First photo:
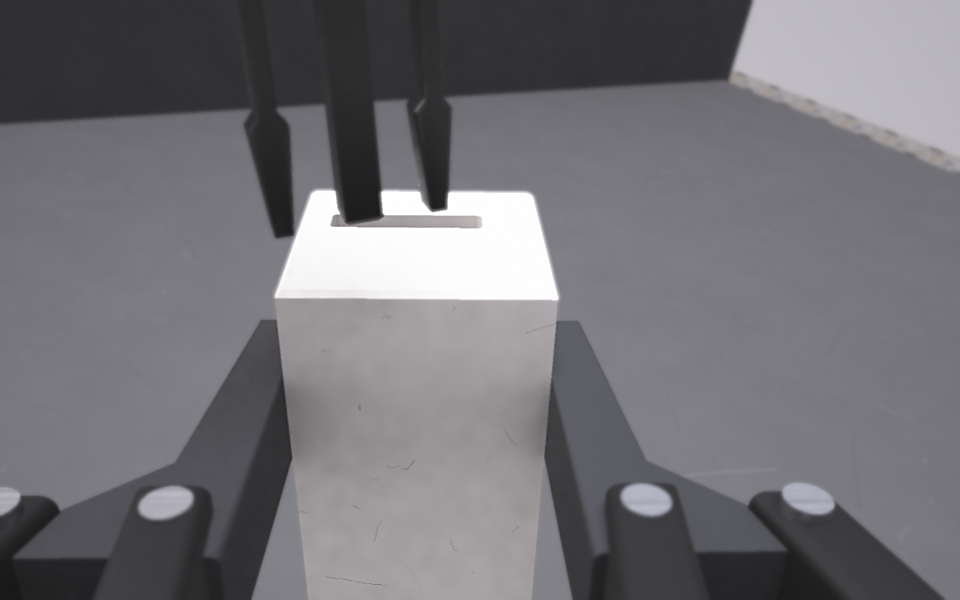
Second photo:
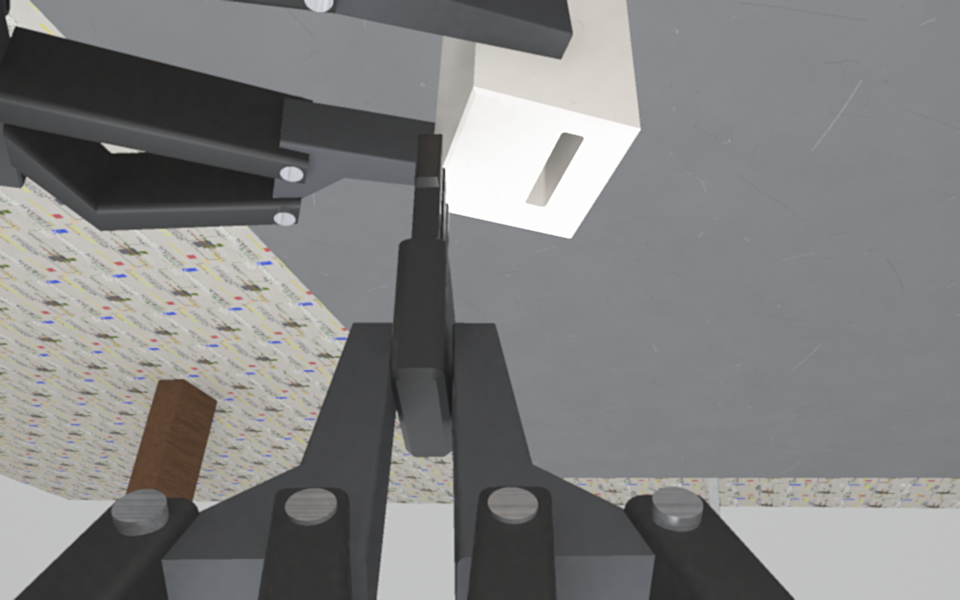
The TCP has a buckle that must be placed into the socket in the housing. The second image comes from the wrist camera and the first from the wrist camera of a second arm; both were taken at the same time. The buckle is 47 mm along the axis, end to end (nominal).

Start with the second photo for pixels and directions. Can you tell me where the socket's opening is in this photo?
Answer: x=553, y=171

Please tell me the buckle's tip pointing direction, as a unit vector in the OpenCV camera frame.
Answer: [0.00, -0.80, 0.60]

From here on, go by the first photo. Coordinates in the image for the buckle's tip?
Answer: x=360, y=217

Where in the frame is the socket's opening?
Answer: x=407, y=221

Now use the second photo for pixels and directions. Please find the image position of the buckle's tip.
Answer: x=434, y=174

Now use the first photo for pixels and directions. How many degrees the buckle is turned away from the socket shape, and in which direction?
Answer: 18.5° counterclockwise

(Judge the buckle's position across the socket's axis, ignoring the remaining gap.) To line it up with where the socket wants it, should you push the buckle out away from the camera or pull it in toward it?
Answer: Push out

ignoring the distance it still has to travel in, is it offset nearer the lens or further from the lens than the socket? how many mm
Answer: nearer the lens, 23.1 mm

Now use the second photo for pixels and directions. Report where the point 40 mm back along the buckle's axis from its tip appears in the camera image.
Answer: x=425, y=374

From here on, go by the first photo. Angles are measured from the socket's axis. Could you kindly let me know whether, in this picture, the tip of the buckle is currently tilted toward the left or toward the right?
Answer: The tip is tilted toward the right.

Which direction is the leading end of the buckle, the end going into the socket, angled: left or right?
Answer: right

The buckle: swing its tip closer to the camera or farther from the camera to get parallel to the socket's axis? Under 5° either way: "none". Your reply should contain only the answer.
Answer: none

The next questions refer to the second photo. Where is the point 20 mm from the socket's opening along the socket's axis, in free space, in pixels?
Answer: x=555, y=256

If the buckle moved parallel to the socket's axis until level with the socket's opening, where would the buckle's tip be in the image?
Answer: x=438, y=128

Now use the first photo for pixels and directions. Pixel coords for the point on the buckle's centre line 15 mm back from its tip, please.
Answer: x=345, y=72

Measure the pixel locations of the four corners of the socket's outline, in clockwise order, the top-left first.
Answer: x=332, y=213, x=482, y=215, x=483, y=228, x=328, y=227

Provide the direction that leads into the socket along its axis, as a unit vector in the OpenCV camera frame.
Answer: [-0.03, 0.87, 0.50]

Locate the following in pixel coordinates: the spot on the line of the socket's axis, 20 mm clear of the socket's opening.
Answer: x=404, y=74

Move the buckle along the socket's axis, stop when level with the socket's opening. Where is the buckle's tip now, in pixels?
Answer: x=364, y=307

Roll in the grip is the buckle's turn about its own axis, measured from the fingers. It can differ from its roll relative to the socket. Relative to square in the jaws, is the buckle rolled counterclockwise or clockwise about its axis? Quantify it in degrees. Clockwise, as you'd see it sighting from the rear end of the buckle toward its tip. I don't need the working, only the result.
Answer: counterclockwise, 4.0°

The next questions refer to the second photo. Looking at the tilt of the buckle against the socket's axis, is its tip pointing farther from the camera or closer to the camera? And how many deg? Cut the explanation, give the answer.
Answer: farther, 2.5°

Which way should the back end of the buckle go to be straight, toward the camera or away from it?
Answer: Away from the camera, by 2.5°.

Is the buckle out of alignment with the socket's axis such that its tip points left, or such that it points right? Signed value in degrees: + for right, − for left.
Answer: -1.9
